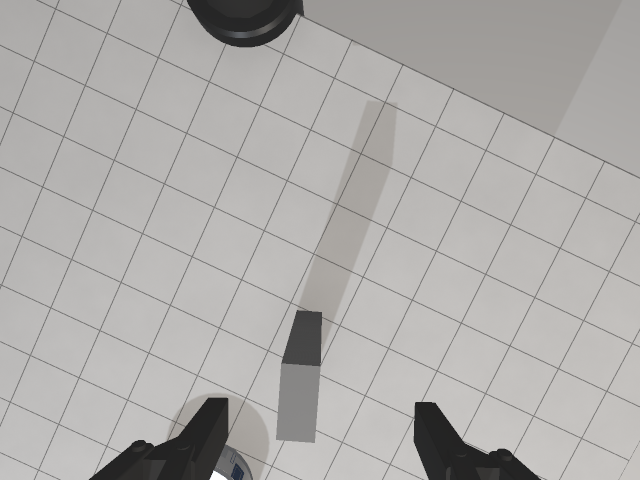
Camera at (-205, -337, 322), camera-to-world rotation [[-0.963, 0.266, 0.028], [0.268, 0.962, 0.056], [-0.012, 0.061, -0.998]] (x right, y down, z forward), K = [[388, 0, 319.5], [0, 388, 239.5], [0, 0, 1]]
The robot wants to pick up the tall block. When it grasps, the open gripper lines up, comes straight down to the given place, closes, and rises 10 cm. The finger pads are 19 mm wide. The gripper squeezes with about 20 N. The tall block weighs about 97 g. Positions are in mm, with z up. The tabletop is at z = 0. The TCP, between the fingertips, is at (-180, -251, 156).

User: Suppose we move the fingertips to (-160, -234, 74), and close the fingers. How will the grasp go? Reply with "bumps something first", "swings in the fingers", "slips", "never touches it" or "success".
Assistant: success

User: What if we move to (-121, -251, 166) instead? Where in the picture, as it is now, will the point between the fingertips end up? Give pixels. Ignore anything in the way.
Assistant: (186, 467)

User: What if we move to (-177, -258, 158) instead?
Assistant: (311, 407)
